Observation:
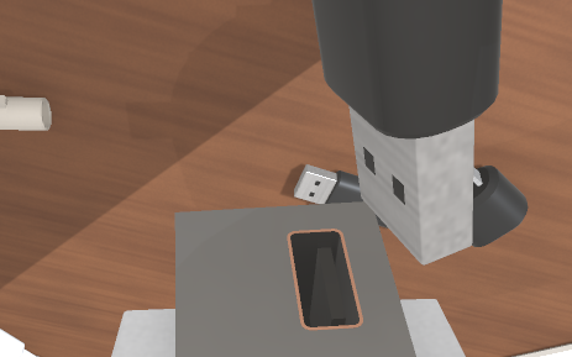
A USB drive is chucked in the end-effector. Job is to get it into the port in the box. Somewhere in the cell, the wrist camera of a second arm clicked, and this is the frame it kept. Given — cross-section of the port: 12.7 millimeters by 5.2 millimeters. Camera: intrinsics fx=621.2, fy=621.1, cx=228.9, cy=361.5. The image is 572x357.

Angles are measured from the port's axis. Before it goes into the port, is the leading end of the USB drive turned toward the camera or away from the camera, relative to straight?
toward
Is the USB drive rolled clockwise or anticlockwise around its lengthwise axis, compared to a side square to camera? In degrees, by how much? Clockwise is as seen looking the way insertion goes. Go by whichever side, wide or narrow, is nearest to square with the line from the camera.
25° anticlockwise
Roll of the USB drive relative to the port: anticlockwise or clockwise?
Anticlockwise
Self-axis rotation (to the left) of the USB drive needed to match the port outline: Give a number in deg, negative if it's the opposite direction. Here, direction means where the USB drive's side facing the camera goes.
14
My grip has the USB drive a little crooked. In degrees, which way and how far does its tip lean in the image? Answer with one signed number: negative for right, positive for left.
-15°
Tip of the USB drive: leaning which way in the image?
Right
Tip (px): [412, 221]
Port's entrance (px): [323, 276]
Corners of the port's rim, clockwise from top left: [289, 233], [339, 230], [360, 324], [304, 328]
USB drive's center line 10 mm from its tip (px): [405, 114]
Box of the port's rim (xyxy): [289, 230, 360, 328]
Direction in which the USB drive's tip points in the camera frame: [0.26, 0.65, 0.71]
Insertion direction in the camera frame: [0.03, 0.59, 0.81]
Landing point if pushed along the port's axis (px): [397, 277]
